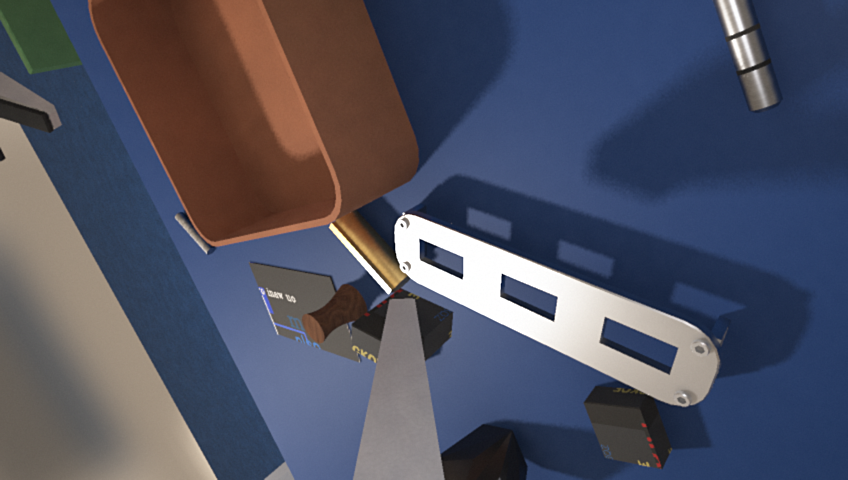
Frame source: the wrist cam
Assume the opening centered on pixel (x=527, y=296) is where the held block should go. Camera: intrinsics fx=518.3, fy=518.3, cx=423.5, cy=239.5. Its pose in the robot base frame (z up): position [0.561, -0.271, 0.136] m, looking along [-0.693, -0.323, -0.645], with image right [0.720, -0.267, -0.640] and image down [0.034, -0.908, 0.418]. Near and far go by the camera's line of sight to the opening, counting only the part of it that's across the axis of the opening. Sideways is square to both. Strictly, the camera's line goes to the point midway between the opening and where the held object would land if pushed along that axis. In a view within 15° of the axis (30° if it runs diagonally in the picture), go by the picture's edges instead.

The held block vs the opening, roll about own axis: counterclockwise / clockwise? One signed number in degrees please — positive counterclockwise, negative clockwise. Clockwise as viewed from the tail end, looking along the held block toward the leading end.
-1
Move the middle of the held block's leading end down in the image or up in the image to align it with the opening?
down
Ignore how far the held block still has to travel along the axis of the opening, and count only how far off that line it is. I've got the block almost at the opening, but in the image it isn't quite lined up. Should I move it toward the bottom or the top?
bottom
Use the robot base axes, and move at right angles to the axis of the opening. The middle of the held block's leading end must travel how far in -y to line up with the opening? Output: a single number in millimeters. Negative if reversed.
6.7
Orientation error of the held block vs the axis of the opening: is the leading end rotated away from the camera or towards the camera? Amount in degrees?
away, 6°
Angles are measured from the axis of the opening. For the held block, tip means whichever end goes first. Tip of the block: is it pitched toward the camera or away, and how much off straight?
Away, 6°
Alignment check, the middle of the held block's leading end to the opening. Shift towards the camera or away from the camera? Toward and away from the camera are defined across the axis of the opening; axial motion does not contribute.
towards
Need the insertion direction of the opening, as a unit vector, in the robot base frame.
[0.00, 0.00, -1.00]
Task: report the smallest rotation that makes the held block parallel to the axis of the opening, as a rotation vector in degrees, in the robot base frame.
[2, -5, 0]
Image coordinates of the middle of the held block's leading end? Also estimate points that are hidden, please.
(426, 311)
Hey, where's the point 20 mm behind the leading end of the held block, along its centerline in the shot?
(385, 344)
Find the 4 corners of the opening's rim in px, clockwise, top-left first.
(500, 272), (558, 296), (554, 322), (499, 297)
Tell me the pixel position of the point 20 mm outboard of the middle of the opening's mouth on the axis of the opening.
(493, 329)
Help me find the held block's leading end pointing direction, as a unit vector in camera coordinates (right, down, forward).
[0.58, -0.38, 0.72]
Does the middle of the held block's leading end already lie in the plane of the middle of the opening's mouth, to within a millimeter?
no
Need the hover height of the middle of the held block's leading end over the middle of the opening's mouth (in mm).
26.0 mm
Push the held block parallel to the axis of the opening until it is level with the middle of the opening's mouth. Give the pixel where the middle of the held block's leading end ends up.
(473, 273)
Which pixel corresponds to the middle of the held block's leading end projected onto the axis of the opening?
(481, 340)
